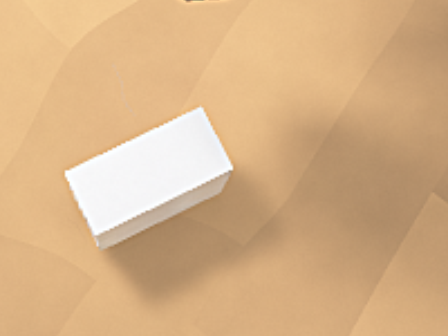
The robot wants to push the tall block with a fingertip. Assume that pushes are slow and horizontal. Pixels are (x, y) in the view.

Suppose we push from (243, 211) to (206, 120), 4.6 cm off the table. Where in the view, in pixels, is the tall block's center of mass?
(147, 183)

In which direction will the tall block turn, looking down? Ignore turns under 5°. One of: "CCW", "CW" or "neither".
CCW
